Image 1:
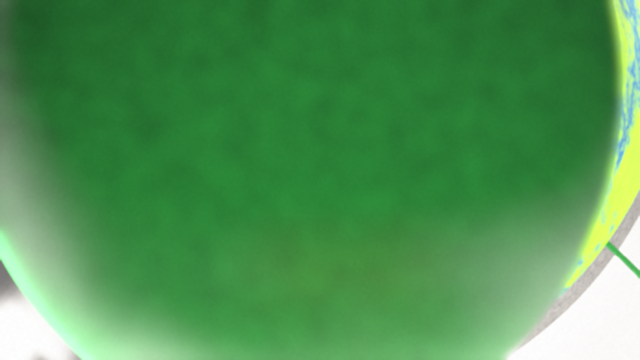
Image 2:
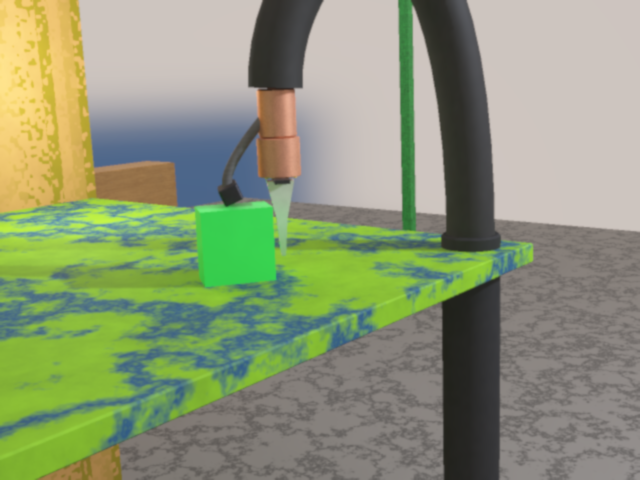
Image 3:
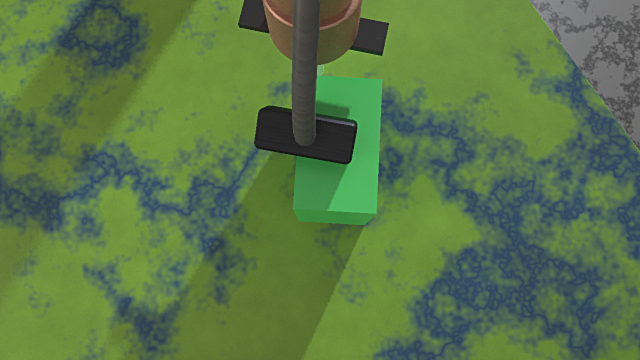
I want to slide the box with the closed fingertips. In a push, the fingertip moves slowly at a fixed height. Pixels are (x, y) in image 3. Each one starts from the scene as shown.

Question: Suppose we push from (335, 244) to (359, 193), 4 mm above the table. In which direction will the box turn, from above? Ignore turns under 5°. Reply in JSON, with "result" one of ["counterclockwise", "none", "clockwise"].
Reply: {"result": "counterclockwise"}

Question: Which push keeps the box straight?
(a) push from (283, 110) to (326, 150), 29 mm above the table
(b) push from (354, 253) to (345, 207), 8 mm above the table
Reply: (b)
